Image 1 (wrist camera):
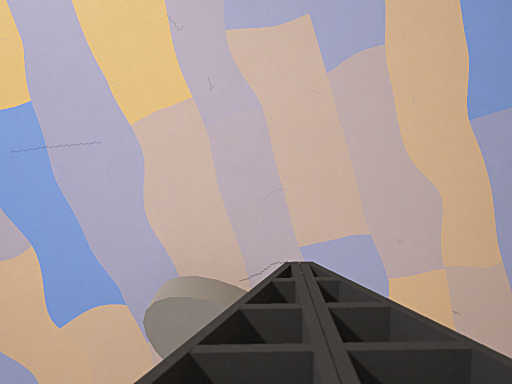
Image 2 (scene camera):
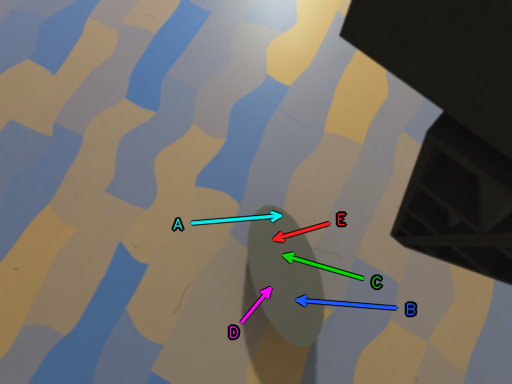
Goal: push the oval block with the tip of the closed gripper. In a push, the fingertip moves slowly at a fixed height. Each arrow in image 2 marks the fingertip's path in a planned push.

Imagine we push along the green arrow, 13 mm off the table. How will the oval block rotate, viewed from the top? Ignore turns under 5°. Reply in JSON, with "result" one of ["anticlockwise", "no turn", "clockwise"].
{"result": "anticlockwise"}
